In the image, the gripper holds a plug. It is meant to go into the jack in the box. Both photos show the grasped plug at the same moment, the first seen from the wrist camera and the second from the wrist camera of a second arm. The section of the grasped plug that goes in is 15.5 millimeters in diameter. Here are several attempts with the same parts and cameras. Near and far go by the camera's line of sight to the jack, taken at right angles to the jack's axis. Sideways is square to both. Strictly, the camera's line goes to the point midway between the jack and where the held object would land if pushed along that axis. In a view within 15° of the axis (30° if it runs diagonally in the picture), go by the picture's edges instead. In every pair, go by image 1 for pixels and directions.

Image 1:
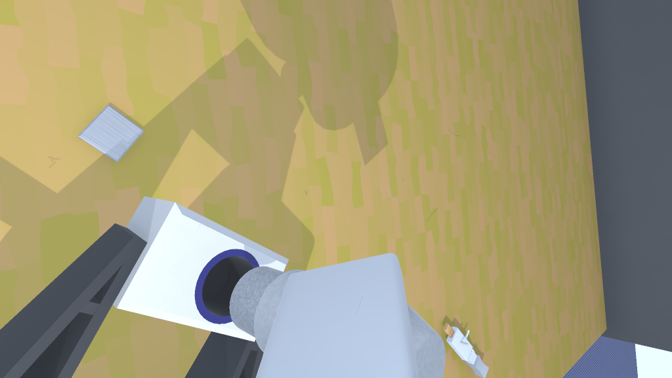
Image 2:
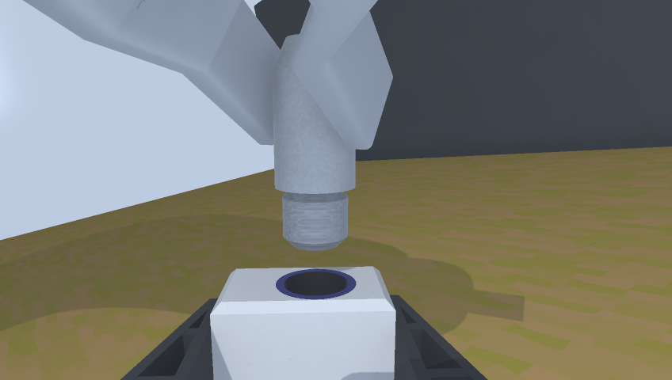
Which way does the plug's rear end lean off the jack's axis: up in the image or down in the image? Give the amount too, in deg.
0 degrees
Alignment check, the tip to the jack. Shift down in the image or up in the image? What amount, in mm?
0.0 mm
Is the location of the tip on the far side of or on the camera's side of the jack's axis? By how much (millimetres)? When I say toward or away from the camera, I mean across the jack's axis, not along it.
0.0 mm
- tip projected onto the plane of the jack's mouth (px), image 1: (230, 286)

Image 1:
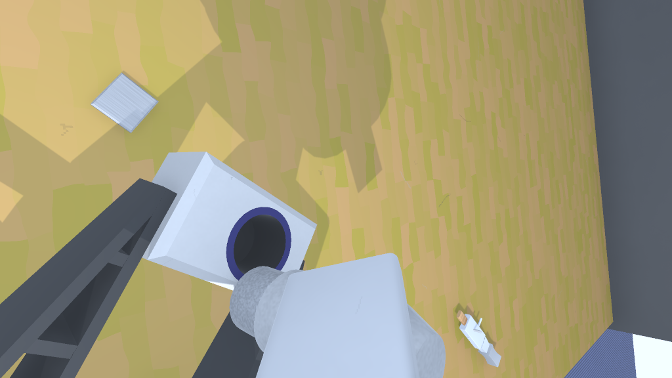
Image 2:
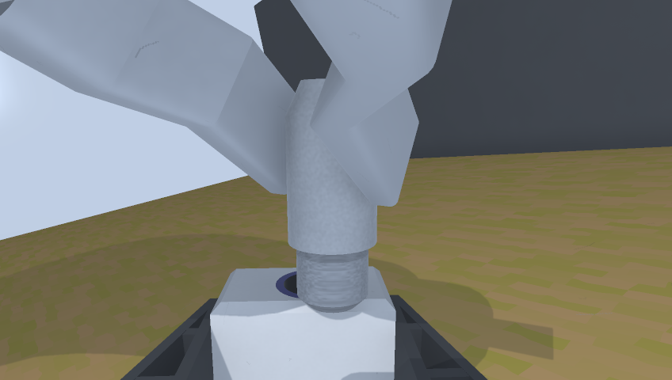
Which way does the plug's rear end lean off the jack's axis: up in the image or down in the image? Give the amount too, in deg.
0 degrees
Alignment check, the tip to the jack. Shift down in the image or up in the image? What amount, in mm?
up, 11.9 mm
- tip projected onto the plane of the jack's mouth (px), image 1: (251, 295)

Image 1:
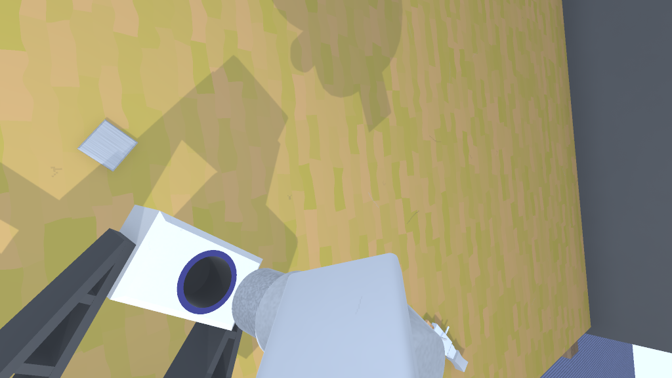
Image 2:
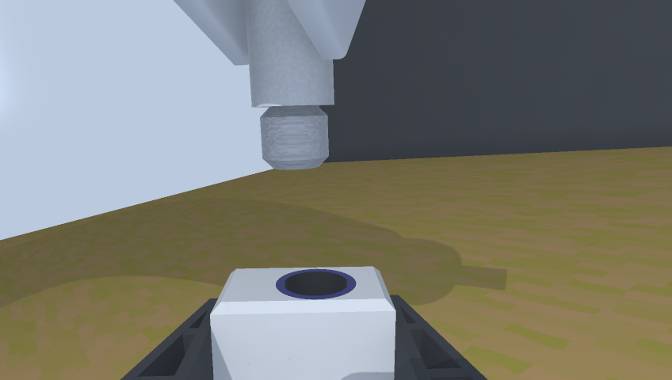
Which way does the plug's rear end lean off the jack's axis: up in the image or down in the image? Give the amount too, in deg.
0 degrees
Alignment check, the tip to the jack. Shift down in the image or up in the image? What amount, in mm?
down, 1.2 mm
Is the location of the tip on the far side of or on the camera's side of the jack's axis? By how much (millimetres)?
camera's side, 4.5 mm
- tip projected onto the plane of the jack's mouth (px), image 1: (199, 272)
